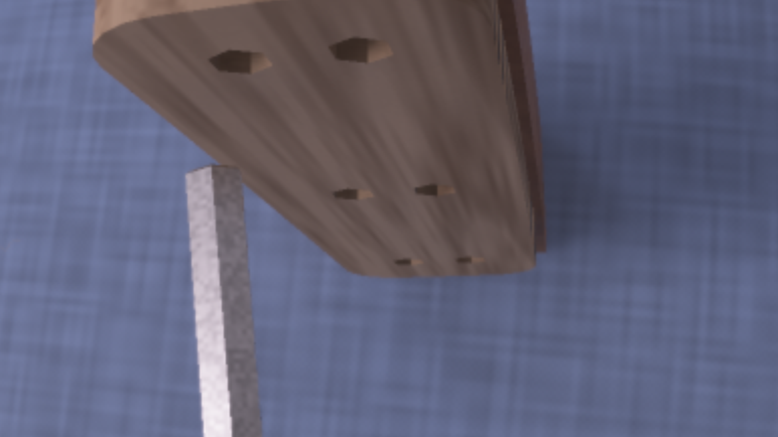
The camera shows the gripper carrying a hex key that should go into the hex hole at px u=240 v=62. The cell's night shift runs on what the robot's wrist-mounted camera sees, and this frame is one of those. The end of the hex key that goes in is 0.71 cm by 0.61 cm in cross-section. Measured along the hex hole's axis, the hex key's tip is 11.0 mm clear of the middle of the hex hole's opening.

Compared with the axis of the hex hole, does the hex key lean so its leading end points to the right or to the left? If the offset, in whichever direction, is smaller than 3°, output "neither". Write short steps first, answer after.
Leading end at (213, 172)
20 mm back along its center line: (227, 346)
If it were straight, that would be at (209, 347)
The difference has a component of 17.7 px to the right
At about 9.11 px/mm, that's 17.7 / 9.11 = 1.9 mm
Its tail end leans asin(1.9 / 20) = 5° that way, so its leading end points to the left
Answer: Left
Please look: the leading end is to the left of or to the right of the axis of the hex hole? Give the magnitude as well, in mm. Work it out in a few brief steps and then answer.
Leading end at (213, 172), hex hole at (240, 62)
Gap along the axis ≈ 11.0 mm
Pushed straight in, it lands at (216, 83)
Its miss has a component of 23.4 px to the left
Scale that way ≈ 8.83 px/mm
Offset = 23.4 / 8.83 = 2.7 mm
Answer: Left, 2.7 mm
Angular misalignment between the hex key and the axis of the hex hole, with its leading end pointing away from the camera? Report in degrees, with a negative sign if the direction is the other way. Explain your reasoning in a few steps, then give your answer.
If it were straight, the hex key would be seen about 74° from end-on
It's seen about 71° from end-on
Its tail end leans 74 - 71 = 3° nearer to the camera, so its leading end points further from the camera
Answer: 3
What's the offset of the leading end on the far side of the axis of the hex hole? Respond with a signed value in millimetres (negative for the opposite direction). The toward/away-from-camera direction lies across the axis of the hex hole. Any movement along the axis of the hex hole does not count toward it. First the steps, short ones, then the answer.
Leading end at (213, 172), hex hole at (240, 62)
Gap along the axis ≈ 11.0 mm
Pushed straight in, it lands at (216, 83)
Its miss has a component of 21.6 px further from the camera
Scale that way ≈ 3.27 px/mm
Offset = 21.6 / 3.27 = 6.6 mm
Answer: 6.6
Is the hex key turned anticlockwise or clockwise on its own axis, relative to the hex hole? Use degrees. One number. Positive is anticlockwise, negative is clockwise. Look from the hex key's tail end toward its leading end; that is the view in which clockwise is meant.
-15
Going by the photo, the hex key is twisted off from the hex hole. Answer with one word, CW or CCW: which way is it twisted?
CW
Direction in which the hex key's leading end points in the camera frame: [-0.08, -0.98, 0.15]
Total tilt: 6°
